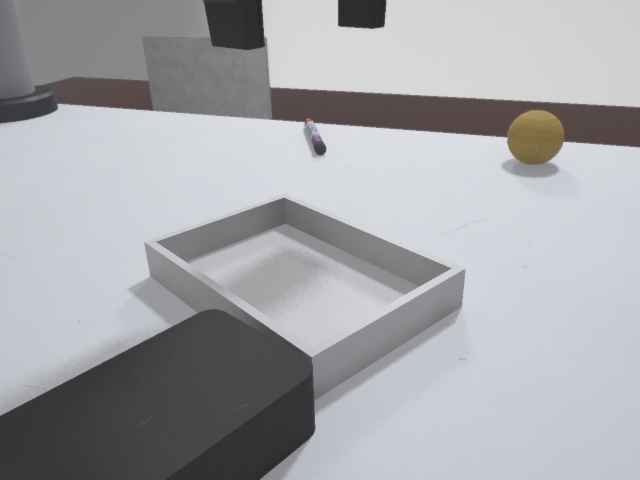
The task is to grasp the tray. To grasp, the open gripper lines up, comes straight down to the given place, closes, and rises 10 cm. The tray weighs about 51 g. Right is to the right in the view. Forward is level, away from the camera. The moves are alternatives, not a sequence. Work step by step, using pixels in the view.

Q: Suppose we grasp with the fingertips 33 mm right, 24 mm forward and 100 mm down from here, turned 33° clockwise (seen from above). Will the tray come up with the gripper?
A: Open fingertips: [309, 219] and [428, 203]
Their height above the table: 4 mm
Way in: a finger hits the tray at [307, 204].
Answer: No

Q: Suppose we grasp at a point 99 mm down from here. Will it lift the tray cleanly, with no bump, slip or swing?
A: Open fingertips: [263, 252] and [355, 207]
Their height above the table: 5 mm
Way in: clear.
The fingers overlap it by 13 mm from their tips.
Width at the pads: 5 mm
Once gripped, the pads press on it head-on.
Weight: about 51 g
Center of mass: [296, 279], 55 mm horizontally from the middle of where it's gripped
The pads can hold that.
Answer: Yes.

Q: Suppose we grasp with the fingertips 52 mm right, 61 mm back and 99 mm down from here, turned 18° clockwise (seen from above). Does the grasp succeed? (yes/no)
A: Open fingertips: [358, 307] and [487, 261]
Their height above the table: 6 mm
Way in: clear.
The fingers overlap it by 13 mm from their tips.
Width at the pads: 8 mm
Once gripped, the pads press on it head-on.
Weight: about 51 g
Center of mass: [296, 279], 59 mm horizontally from the middle of where it's gripped
The pads can hold that.
Answer: yes

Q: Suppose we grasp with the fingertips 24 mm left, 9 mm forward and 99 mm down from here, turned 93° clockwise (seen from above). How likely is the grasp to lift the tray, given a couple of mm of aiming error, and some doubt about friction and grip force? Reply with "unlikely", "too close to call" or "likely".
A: Open fingertips: [229, 205] and [315, 241]
Their height above the table: 5 mm
Way in: a finger hits the tray at [323, 215].
Answer: unlikely

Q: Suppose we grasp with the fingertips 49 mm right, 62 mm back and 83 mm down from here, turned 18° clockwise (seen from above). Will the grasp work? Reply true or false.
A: Open fingertips: [351, 274] and [484, 231]
Their height above the table: 22 mm
Way in: clear.
Between the pads: nothing. They close 3 mm short of it.
Answer: false

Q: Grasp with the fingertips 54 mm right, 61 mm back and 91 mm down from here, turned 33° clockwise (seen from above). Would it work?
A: Open fingertips: [353, 278] and [506, 254]
Their height above the table: 14 mm
Way in: clear.
The fingers overlap it by 5 mm from their tips.
Width at the pads: 15 mm
Once gripped, the pads press on it head-on.
Weight: about 51 g
Center of mass: [296, 279], 60 mm horizontally from the middle of where it's gripped
The pads can hold that.
Answer: Yes.

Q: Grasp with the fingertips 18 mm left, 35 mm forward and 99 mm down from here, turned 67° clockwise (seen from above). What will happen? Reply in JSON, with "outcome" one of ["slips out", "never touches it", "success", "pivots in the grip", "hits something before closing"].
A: Open fingertips: [228, 198] and [342, 211]
Their height above the table: 5 mm
Way in: clear.
Between the pads: nothing. They close 4 mm to the side of it.
Answer: {"outcome": "never touches it"}
